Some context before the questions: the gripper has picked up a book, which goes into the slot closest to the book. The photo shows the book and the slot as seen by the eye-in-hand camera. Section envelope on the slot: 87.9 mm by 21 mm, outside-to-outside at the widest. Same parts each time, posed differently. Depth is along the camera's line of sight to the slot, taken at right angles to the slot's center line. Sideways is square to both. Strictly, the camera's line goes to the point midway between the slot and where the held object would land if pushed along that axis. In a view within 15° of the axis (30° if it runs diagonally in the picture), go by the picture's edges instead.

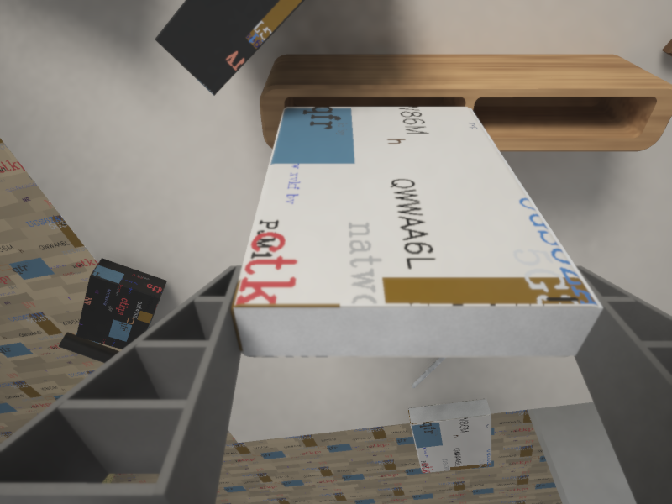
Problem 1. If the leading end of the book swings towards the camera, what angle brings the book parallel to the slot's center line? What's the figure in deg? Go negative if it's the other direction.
0
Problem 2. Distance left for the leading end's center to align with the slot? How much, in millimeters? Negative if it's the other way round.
0
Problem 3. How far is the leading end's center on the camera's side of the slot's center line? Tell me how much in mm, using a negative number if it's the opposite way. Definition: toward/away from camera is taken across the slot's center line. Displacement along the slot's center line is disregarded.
0

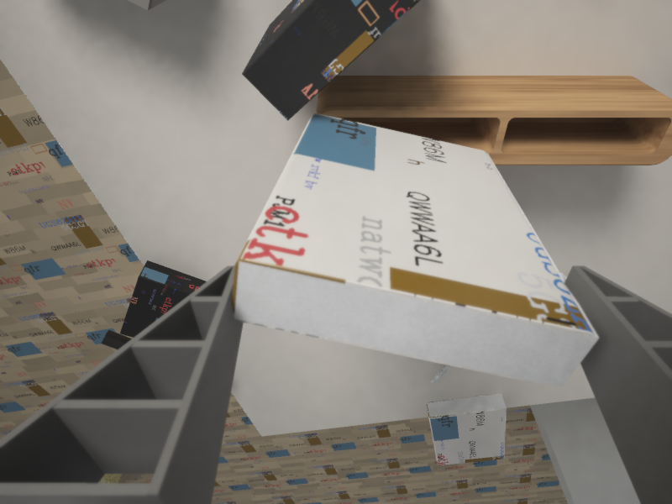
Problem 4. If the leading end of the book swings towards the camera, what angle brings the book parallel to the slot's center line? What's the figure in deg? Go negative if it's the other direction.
8
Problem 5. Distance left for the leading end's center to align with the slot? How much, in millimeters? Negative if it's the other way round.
-13
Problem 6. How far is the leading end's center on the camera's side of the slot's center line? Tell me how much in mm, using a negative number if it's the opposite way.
10

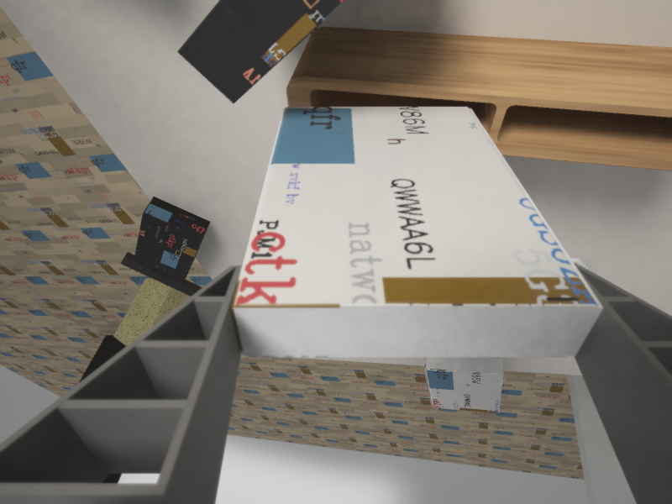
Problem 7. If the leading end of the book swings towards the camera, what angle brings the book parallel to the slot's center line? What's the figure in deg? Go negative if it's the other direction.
13
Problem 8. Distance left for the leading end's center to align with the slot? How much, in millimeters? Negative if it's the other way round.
-10
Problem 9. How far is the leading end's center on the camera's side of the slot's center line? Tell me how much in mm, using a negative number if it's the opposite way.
-1

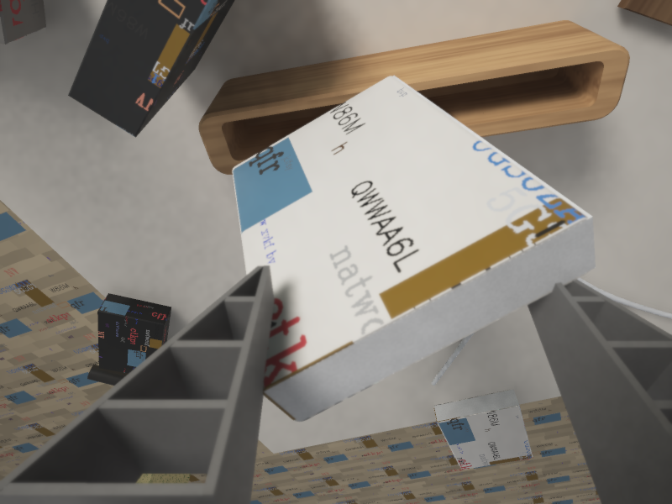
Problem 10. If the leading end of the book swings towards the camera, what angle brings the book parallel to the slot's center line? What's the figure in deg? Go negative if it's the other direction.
4
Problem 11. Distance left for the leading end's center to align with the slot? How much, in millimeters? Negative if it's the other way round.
4
